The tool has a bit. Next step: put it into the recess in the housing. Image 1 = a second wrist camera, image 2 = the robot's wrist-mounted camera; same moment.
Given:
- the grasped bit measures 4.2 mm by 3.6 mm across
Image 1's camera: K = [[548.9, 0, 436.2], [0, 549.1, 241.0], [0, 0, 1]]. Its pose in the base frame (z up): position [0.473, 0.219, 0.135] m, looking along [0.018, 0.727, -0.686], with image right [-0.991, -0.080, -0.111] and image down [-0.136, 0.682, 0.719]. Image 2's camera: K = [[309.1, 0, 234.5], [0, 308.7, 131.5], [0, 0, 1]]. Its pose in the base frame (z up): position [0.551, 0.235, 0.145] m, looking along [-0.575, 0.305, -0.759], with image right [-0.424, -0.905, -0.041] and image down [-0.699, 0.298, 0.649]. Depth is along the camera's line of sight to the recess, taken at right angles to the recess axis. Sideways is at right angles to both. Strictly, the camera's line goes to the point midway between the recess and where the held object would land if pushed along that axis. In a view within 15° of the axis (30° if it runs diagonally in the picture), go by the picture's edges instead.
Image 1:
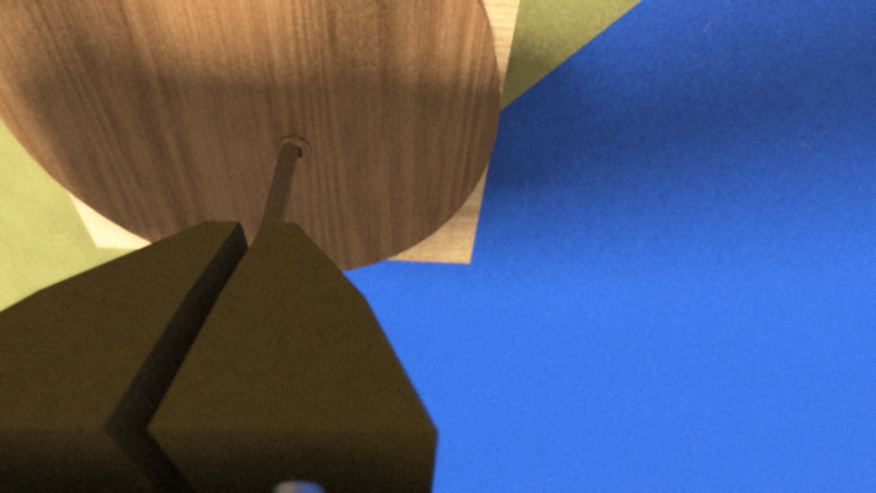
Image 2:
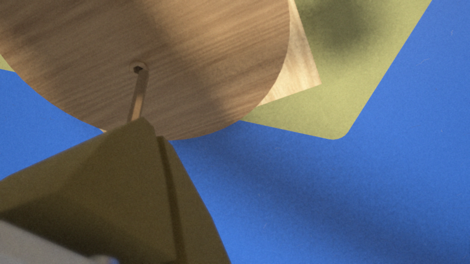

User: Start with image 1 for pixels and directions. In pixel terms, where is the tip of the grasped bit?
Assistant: (290, 149)
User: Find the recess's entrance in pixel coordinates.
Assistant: (293, 151)
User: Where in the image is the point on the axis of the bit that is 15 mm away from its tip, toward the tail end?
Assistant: (279, 190)
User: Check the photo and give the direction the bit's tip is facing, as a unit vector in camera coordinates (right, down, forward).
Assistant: [-0.05, -0.71, 0.71]
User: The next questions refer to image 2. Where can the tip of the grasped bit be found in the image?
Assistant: (144, 72)
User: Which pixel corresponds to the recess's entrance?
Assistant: (138, 70)
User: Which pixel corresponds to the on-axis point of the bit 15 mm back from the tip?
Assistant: (138, 97)
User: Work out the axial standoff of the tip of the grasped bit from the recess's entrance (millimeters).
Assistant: 3.8
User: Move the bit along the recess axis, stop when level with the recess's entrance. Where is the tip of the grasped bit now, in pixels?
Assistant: (146, 67)
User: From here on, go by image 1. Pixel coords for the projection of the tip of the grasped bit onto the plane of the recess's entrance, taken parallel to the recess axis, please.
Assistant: (292, 139)
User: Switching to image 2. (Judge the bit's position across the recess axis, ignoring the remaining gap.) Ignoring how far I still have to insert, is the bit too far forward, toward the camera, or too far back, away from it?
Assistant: It's too far forward.
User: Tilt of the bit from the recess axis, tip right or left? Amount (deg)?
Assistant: 3° left
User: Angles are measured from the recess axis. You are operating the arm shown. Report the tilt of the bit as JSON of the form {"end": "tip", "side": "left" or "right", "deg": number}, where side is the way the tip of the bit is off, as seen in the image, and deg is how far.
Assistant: {"end": "tip", "side": "left", "deg": 3}
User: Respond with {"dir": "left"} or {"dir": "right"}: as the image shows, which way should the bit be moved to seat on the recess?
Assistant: {"dir": "left"}
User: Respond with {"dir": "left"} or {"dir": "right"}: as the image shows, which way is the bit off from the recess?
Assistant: {"dir": "right"}
